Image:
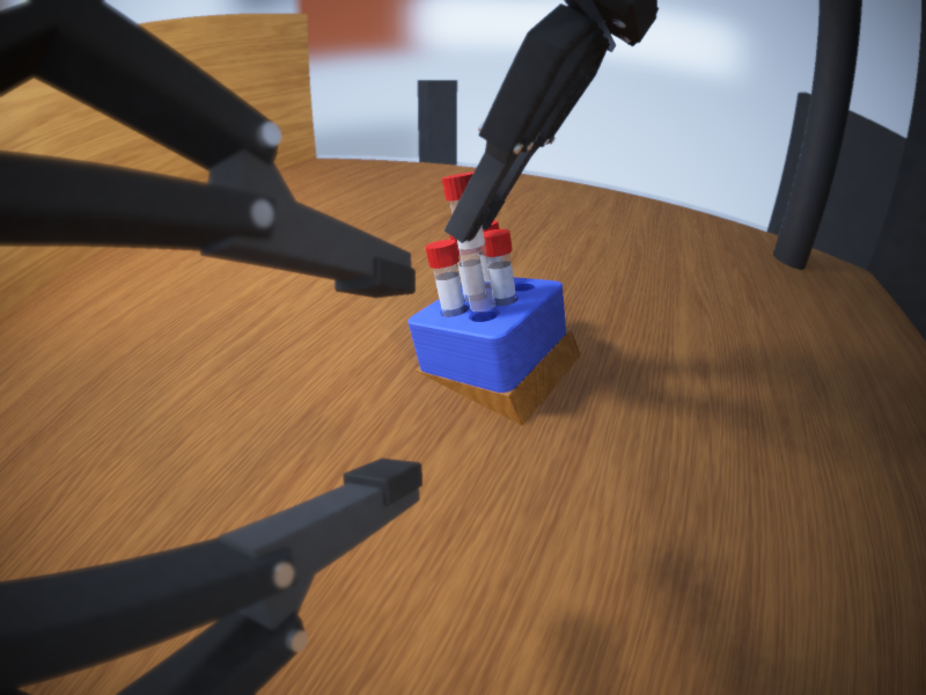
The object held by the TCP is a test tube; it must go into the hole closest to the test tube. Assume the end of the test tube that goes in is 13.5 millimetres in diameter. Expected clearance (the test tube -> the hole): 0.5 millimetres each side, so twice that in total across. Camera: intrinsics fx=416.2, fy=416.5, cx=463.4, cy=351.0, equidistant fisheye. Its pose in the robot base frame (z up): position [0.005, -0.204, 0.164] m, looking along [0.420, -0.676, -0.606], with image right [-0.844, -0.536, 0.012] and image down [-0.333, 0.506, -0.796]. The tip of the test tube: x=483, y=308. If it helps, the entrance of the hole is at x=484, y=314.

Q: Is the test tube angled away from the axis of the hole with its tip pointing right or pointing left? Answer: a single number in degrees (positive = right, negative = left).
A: 0
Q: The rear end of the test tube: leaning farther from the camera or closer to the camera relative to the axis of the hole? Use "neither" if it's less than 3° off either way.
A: neither
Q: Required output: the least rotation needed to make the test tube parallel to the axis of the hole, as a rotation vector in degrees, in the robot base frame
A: [0, 0, 0]
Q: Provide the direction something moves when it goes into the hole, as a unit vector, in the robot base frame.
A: [-0.23, 0.02, -0.97]
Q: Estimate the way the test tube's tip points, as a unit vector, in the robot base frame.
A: [-0.24, 0.02, -0.97]
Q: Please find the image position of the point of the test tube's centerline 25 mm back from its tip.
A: x=475, y=264
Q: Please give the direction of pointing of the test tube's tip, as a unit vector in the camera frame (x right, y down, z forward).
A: [0.18, 0.86, 0.48]
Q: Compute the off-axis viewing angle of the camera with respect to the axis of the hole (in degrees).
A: 66
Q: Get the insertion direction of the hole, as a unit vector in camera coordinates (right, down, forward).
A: [0.18, 0.86, 0.48]
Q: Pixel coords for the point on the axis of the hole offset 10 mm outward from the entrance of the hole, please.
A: x=481, y=298
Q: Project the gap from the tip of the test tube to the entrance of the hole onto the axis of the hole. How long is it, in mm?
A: 4.1 mm
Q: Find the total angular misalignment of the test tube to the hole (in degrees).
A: 0
